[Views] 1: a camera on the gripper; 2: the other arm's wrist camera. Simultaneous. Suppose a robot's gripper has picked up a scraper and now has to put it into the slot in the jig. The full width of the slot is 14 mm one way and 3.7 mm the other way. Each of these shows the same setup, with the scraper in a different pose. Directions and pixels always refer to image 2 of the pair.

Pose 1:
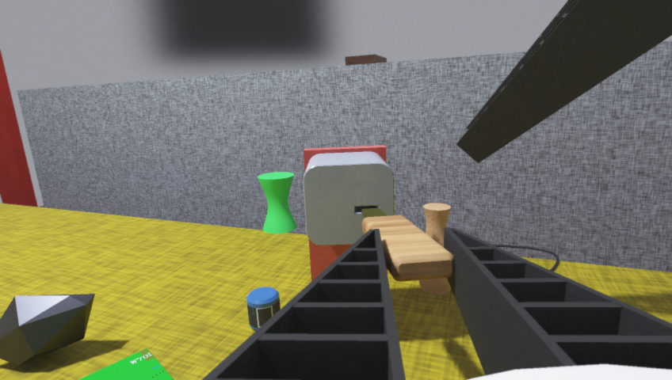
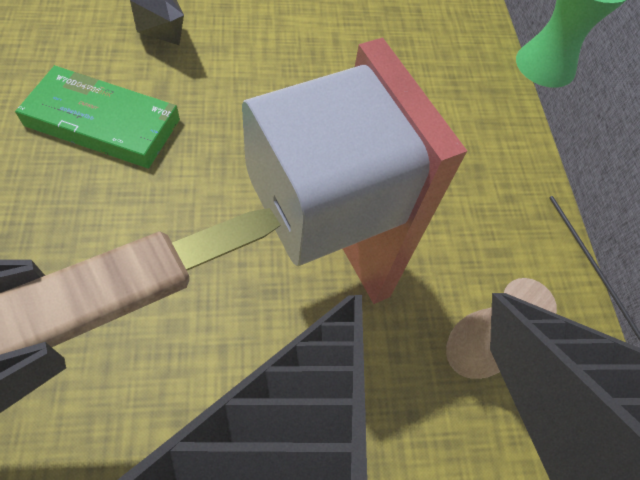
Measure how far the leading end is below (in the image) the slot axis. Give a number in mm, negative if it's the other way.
0.4
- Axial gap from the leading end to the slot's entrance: 3.3 mm

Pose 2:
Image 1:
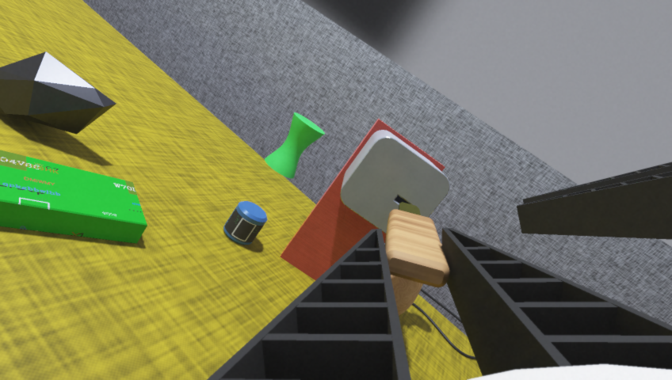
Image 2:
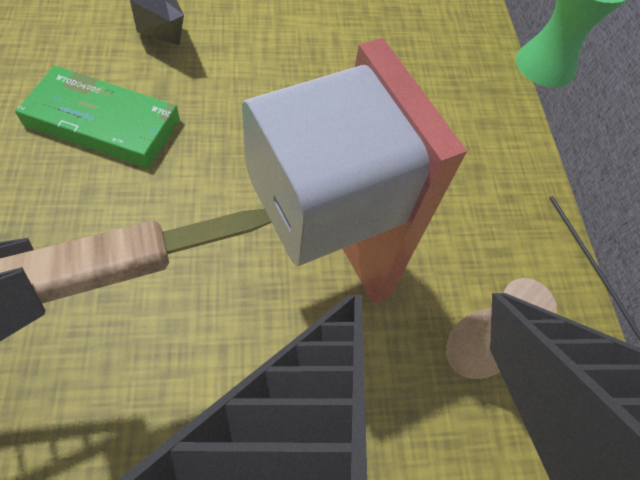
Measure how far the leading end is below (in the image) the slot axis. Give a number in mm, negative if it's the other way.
-1.0
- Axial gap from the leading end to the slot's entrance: 5.7 mm

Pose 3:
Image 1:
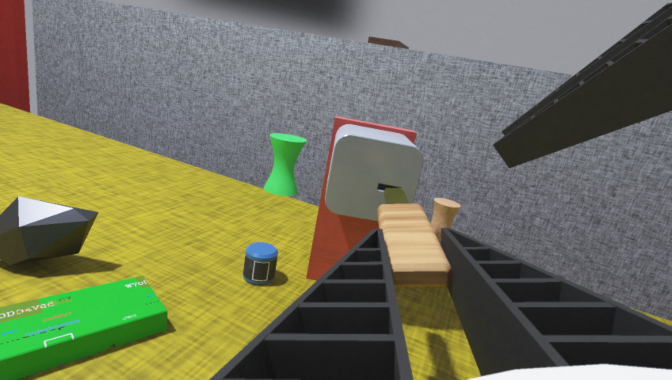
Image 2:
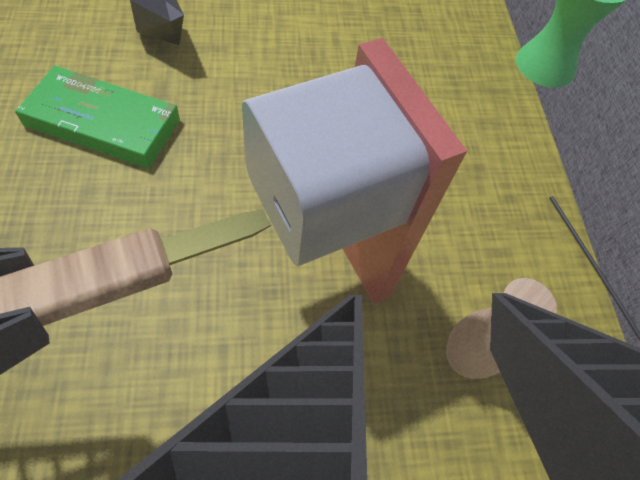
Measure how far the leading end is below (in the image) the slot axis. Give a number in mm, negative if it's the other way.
-0.3
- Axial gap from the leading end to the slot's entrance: 6.5 mm

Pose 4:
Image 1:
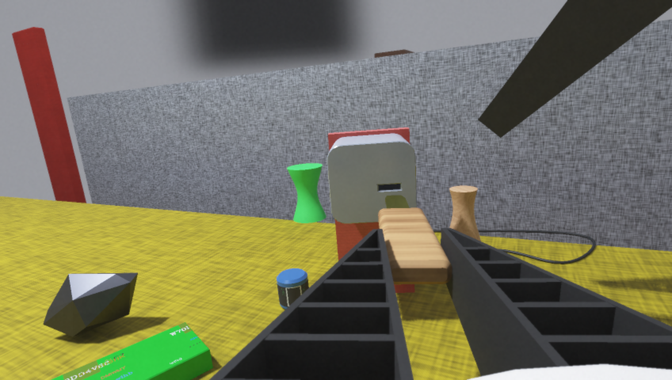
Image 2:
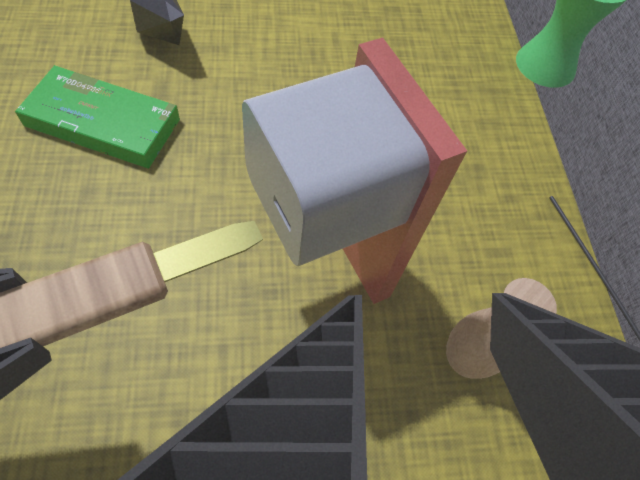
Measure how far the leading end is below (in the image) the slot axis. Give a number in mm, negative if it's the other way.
3.0
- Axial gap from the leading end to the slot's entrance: 10.4 mm

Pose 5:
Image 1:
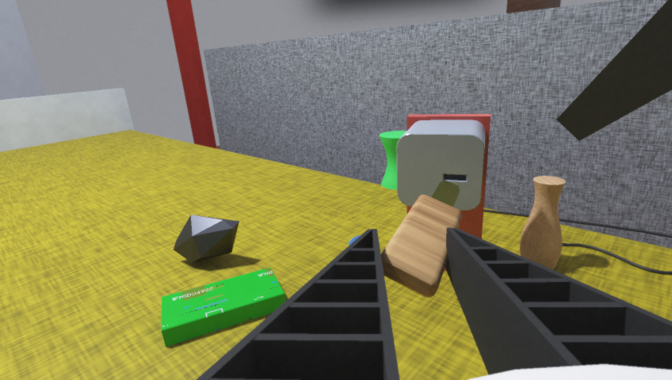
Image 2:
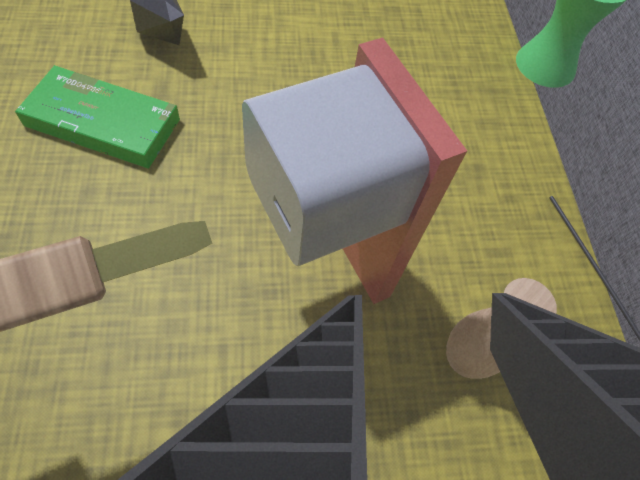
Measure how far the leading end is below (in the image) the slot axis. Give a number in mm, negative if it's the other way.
-2.8
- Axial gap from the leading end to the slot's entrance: 28.9 mm

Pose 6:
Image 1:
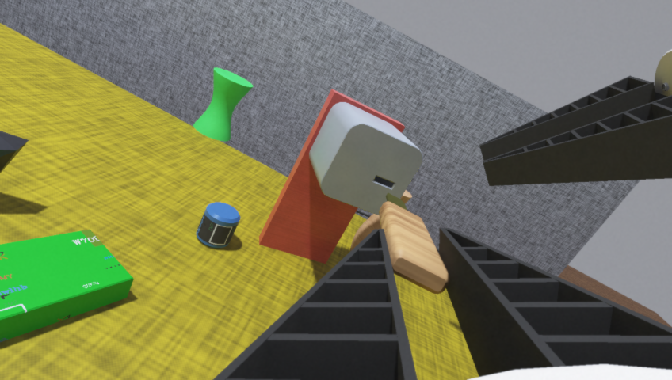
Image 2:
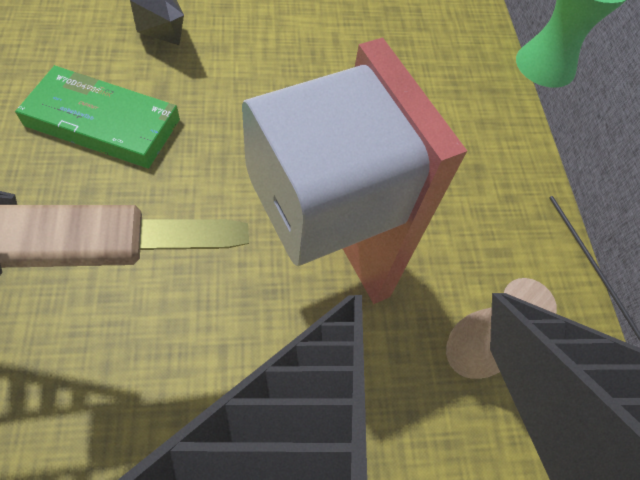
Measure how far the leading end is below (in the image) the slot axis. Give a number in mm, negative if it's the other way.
2.8
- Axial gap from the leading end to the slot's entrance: 14.8 mm
